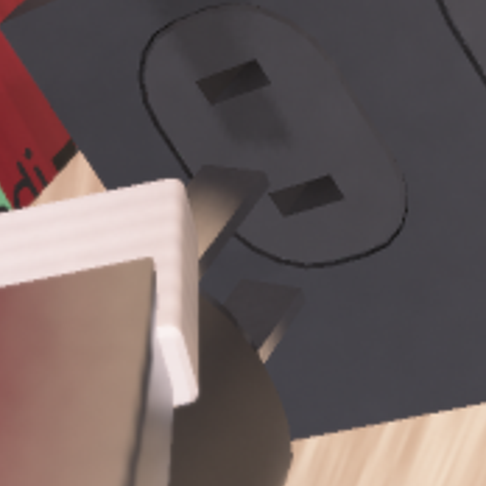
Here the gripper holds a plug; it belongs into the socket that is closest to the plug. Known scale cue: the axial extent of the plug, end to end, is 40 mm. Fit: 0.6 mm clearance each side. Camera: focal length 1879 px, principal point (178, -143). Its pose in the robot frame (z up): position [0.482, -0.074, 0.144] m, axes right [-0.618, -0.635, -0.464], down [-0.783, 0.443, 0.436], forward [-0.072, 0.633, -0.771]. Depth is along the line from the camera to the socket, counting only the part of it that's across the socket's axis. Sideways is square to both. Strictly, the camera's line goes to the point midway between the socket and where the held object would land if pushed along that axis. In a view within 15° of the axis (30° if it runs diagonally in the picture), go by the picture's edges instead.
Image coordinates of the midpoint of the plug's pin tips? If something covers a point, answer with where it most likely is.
(257, 230)

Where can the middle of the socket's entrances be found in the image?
(269, 139)

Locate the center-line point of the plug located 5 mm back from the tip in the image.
(230, 267)

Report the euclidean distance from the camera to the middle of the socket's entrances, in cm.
17.2 cm

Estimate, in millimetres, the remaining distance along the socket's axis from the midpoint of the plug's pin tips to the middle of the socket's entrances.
8 mm

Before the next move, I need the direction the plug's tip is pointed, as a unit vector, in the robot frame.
[0.03, -0.07, -1.00]

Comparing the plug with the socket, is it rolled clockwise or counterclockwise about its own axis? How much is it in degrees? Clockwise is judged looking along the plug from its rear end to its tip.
21° clockwise

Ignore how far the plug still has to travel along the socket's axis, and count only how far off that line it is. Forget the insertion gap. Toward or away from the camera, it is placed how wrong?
Too far away from the camera

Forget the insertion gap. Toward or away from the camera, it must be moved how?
Toward the camera

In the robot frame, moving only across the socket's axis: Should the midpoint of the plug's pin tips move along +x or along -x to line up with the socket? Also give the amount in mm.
4 mm +x
